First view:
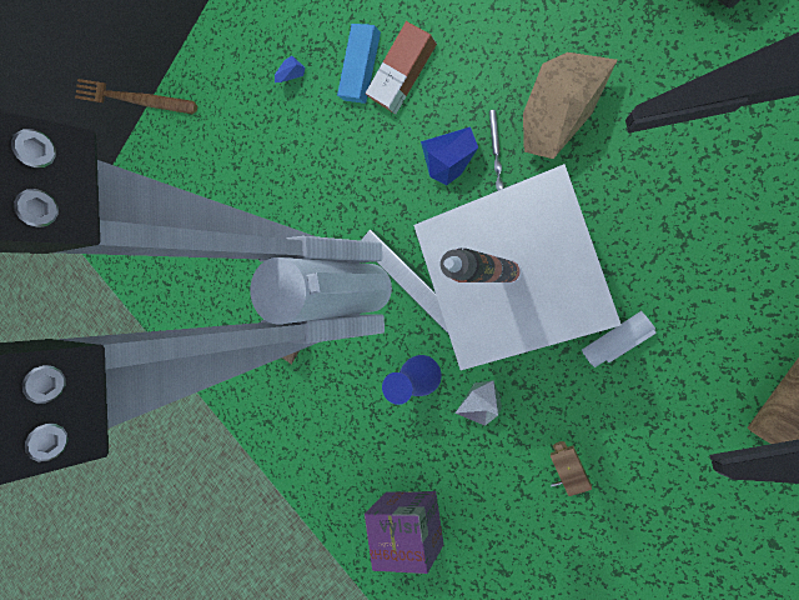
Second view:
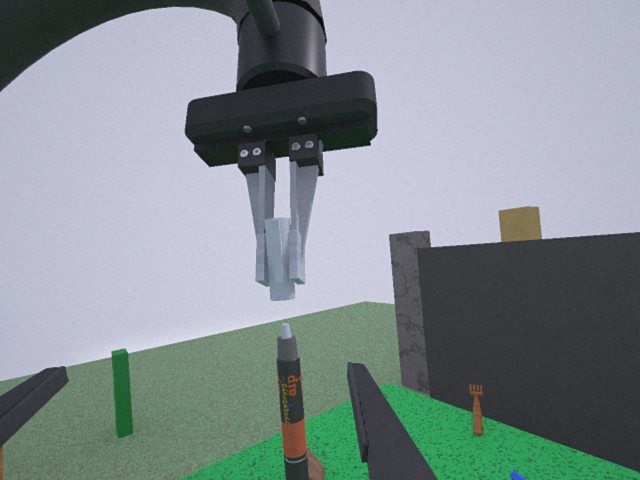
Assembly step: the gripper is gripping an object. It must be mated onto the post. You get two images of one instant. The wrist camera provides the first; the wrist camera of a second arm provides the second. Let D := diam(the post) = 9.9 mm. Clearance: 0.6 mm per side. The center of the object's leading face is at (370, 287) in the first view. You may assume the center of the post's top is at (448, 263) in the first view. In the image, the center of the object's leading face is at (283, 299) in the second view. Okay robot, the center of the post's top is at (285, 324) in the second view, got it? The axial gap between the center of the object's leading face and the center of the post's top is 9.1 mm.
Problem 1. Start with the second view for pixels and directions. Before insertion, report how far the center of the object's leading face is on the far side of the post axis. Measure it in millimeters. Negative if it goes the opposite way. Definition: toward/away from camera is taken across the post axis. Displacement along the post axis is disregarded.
22
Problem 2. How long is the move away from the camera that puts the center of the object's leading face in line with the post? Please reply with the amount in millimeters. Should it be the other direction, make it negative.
-22
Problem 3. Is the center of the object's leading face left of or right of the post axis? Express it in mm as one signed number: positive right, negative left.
0
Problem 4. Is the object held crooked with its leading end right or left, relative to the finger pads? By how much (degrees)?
0 degrees
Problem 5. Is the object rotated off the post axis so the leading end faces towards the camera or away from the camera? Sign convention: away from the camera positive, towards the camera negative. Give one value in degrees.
-2
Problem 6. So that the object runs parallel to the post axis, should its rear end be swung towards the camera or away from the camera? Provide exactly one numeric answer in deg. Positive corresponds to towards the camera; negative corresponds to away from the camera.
2
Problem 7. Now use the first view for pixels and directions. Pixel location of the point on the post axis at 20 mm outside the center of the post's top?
(428, 260)
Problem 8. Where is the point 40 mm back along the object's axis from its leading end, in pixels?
(290, 290)
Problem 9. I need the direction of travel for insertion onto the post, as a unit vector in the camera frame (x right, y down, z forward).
[0.36, -0.03, 0.93]
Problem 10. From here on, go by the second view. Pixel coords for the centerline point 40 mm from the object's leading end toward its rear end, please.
(277, 227)
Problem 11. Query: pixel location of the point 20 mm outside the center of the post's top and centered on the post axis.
(282, 282)
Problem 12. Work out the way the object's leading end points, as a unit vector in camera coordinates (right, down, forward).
[0.08, 1.00, -0.06]
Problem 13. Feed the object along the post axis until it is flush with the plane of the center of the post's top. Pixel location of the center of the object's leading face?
(284, 315)
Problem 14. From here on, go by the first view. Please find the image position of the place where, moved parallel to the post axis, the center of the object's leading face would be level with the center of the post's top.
(382, 287)
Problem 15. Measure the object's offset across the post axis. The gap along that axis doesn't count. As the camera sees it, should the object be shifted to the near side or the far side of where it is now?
the near side
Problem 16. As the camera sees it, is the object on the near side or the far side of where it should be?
the far side
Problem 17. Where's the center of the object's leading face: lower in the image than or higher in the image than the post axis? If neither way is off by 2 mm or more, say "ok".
Lower
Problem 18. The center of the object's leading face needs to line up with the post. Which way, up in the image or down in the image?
Up
